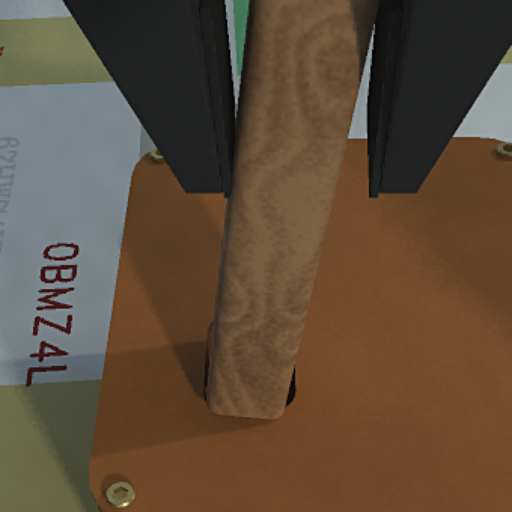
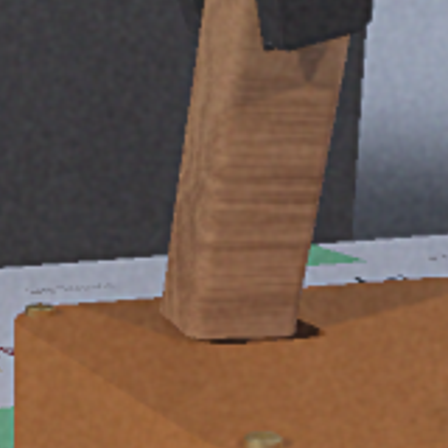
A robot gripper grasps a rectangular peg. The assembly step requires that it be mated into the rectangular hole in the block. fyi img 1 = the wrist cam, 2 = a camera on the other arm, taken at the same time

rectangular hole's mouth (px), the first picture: [250, 360]
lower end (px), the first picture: [246, 373]
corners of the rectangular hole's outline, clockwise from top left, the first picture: [208, 315], [294, 314], [295, 410], [202, 411]
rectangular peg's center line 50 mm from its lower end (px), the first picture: [295, 84]
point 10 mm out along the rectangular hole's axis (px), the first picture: [247, 319]
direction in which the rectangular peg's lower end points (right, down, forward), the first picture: [-0.16, 0.58, 0.80]
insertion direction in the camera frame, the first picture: [0.00, 0.56, 0.83]
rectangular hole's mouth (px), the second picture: [250, 329]
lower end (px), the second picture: [227, 321]
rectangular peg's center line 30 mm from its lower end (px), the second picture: [260, 117]
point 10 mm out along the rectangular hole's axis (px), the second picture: [254, 262]
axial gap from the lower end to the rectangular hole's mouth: 1.4 mm
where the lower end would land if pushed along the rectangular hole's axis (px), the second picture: [226, 330]
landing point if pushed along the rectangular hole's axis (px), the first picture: [247, 378]
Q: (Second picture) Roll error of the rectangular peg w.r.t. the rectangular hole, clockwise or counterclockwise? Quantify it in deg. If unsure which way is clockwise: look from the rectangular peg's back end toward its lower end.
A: clockwise, 1°
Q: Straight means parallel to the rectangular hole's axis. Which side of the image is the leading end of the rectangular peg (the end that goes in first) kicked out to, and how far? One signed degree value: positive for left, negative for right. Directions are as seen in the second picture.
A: 7°
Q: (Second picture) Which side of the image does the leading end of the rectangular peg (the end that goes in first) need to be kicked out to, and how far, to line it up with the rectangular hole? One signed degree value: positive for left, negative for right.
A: -7°
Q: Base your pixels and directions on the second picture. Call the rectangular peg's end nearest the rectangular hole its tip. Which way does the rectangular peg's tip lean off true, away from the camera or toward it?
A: Away
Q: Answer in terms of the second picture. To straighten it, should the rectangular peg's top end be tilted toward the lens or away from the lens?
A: Away from the lens, 7 degrees.
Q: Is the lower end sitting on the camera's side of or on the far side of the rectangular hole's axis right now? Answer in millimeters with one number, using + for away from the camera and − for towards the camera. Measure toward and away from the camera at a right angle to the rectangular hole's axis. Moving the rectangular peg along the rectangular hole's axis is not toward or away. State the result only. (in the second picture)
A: -1.5
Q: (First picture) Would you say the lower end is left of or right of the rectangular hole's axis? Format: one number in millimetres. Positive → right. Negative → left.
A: -0.7
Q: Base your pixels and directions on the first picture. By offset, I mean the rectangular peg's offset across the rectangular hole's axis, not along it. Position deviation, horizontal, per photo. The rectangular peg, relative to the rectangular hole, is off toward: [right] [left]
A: Left
